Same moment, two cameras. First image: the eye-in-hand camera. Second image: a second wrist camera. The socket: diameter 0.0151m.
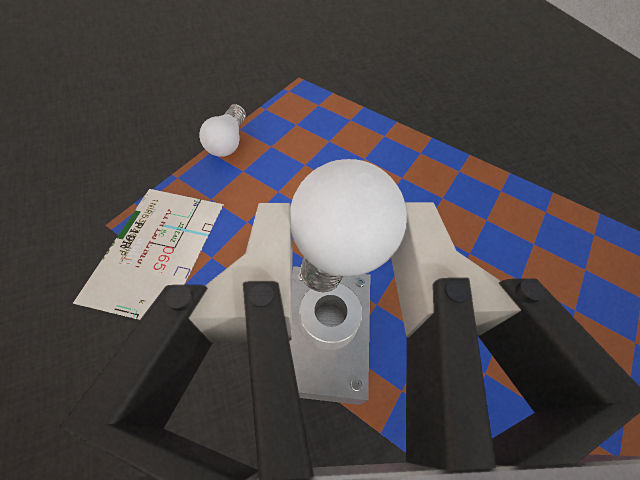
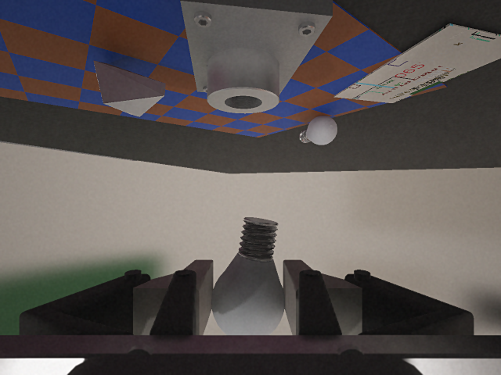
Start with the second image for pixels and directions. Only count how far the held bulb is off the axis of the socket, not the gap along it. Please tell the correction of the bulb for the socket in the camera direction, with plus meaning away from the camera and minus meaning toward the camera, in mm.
+3.8 mm

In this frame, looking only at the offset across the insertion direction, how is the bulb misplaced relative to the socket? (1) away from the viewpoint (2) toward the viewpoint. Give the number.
2
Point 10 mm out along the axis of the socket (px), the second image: (243, 127)
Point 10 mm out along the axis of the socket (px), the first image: (332, 302)
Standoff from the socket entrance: 46.6 mm
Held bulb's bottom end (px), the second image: (261, 220)
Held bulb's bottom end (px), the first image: (320, 273)
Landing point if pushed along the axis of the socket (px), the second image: (261, 99)
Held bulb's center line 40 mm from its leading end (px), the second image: (244, 323)
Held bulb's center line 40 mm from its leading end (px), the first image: (358, 194)
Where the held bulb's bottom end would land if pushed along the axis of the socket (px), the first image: (315, 318)
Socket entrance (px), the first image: (330, 310)
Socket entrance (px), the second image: (243, 102)

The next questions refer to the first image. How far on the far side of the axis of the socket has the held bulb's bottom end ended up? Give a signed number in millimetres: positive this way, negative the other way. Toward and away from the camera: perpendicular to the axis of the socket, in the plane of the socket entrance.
-5.1

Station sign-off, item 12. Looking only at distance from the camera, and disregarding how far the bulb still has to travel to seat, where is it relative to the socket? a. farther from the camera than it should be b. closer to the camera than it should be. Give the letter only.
b
